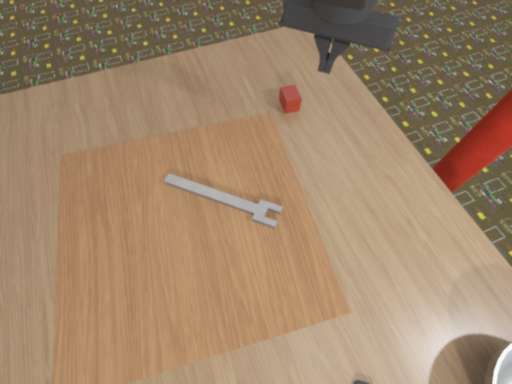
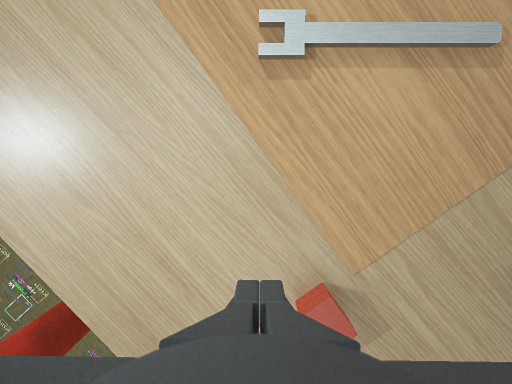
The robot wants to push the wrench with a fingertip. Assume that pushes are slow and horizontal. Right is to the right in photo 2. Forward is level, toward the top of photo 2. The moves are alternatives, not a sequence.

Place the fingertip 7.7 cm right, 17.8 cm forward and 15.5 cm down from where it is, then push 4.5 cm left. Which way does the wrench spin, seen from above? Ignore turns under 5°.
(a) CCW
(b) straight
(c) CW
b

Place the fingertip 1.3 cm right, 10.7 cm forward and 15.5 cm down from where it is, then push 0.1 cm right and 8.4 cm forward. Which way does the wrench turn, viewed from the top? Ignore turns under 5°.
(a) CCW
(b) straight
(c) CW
c

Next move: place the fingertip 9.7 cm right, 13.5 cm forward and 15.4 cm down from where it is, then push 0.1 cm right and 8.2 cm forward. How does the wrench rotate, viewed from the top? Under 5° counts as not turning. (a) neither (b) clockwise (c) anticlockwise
c
